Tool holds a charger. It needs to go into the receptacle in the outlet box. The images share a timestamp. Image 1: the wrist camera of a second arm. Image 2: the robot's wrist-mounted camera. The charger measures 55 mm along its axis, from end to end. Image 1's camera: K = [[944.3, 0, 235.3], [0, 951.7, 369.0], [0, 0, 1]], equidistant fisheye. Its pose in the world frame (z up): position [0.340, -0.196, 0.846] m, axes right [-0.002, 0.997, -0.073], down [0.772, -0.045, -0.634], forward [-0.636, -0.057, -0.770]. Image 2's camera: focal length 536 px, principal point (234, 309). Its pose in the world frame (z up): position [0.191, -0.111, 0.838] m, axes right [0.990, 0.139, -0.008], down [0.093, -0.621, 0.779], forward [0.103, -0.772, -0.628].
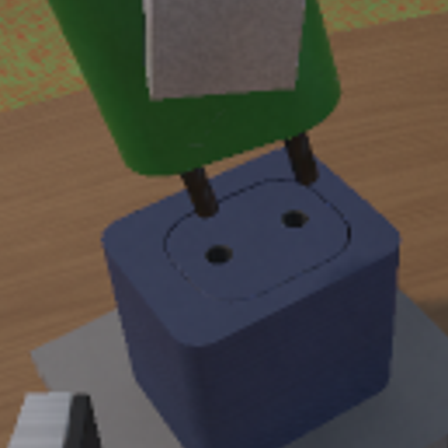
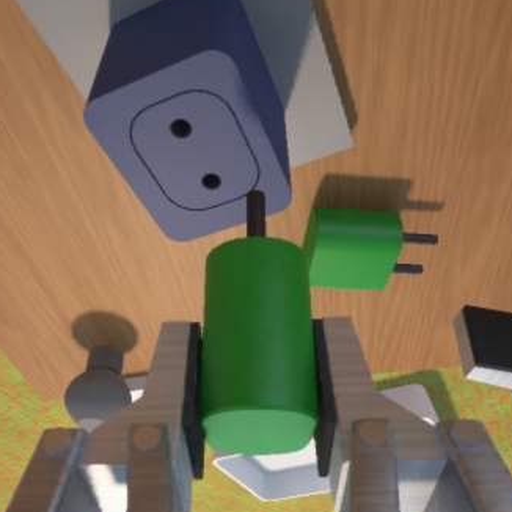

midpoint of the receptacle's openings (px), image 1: (257, 236)
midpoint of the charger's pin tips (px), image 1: (258, 195)
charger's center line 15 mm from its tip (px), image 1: (235, 132)
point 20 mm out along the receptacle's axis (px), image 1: (251, 161)
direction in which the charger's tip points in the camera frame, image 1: [0.27, 0.59, 0.76]
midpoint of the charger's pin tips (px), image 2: (255, 218)
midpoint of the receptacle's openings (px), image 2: (196, 156)
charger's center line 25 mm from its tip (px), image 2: (256, 306)
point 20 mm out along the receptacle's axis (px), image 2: (192, 202)
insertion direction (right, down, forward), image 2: [0.01, -0.78, 0.63]
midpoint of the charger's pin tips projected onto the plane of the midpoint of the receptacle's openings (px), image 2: (254, 159)
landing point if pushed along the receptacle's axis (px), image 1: (265, 290)

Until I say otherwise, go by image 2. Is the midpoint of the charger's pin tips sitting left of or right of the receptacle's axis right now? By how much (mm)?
16.1 mm right

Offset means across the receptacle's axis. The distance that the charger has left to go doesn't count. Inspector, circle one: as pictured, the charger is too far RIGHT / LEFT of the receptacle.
Right

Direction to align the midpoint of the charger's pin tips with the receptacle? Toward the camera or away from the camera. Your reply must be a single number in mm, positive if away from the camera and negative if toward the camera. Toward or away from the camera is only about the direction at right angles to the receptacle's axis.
-0.4

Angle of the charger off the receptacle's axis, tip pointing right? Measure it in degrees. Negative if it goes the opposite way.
0

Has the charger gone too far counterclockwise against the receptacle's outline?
No

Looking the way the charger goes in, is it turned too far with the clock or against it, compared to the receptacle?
With it

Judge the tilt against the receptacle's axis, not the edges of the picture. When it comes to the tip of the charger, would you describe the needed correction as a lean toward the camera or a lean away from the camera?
Away

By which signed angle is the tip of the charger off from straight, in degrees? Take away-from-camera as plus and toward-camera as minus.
-12°

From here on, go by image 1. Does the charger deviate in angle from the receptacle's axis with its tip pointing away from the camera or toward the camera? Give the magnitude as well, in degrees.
1° away
